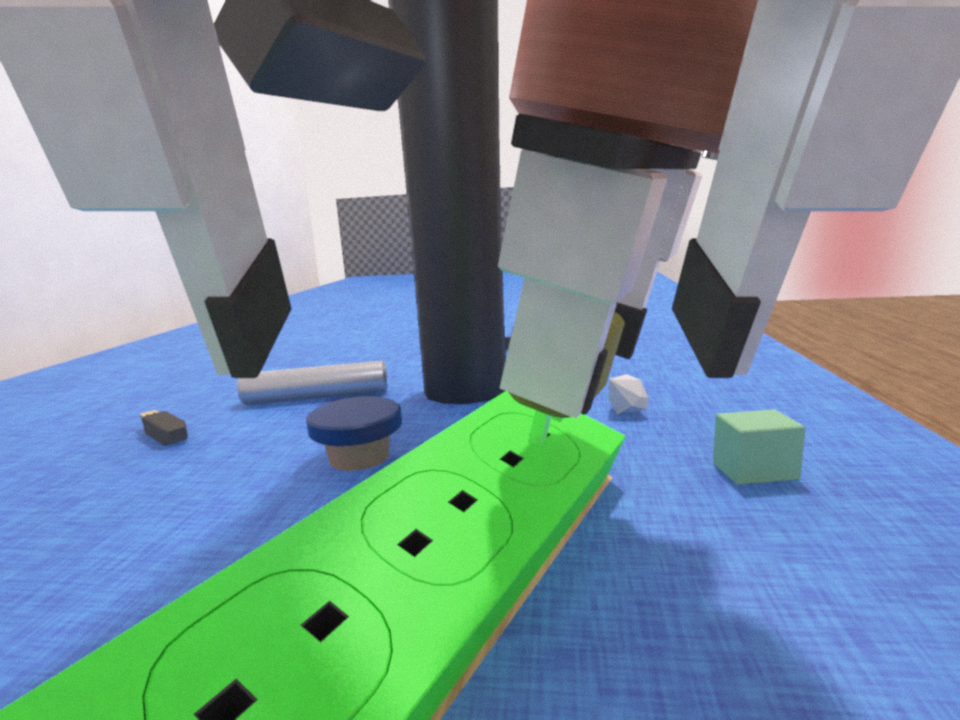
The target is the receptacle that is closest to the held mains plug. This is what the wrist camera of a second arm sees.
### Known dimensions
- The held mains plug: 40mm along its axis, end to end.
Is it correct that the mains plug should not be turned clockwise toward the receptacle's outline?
No

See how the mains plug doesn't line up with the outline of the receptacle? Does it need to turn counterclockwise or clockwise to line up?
clockwise

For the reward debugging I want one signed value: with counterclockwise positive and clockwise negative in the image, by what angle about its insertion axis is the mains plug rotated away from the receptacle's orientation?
3°

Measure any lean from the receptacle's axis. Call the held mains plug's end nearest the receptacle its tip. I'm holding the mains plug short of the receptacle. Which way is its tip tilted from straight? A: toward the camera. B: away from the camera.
A

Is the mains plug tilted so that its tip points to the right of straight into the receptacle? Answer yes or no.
yes

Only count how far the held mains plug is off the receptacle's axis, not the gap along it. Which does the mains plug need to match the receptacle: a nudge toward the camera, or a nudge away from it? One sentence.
It needs a nudge toward the camera.

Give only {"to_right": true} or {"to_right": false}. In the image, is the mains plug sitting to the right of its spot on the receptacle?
{"to_right": true}
